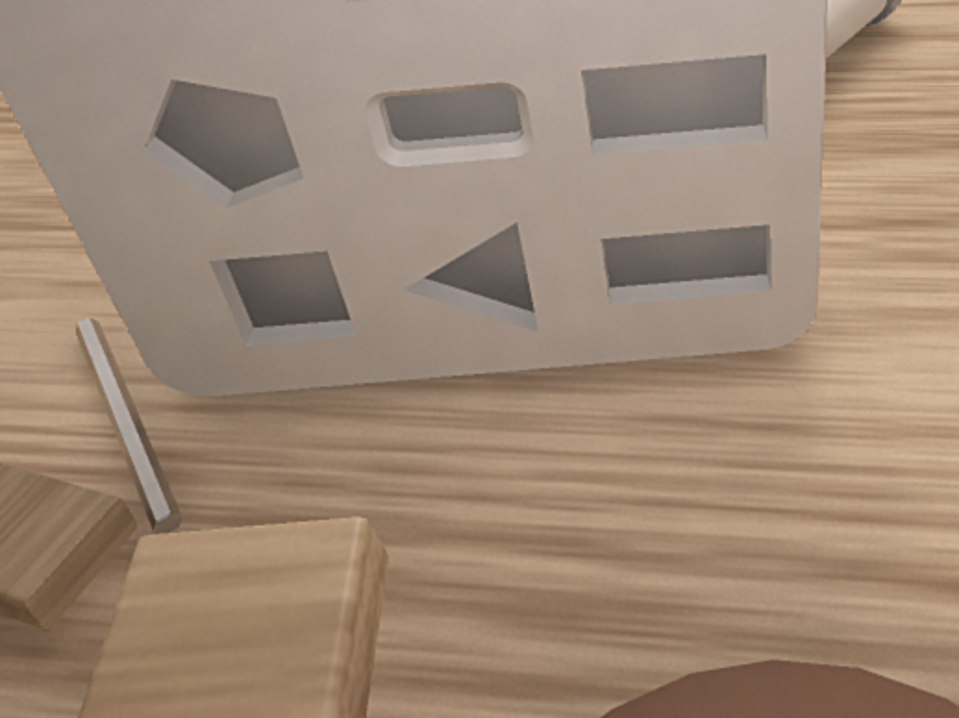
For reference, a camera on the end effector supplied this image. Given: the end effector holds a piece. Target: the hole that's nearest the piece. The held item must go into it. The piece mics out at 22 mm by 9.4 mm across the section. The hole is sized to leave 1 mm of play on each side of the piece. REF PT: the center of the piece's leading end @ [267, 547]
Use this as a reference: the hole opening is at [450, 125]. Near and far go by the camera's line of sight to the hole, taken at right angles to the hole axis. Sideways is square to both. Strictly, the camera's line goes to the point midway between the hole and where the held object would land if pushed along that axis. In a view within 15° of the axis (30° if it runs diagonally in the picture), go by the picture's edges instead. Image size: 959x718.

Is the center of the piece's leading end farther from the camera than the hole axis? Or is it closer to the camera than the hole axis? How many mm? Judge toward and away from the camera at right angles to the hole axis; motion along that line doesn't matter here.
closer, 3.7 mm
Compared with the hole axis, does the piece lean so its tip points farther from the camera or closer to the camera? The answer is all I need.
closer
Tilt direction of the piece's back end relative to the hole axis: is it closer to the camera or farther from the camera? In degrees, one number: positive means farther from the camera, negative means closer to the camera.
7.9
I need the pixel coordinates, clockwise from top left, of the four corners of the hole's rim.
[374, 103], [513, 91], [523, 147], [389, 158]
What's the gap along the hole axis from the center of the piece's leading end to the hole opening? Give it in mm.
86.6 mm
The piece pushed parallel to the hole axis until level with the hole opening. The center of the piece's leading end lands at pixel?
[412, 96]
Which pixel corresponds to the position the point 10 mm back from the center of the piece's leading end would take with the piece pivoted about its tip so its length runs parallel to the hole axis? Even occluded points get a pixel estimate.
[235, 648]
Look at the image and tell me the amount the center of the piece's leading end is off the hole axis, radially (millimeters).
8.4 mm
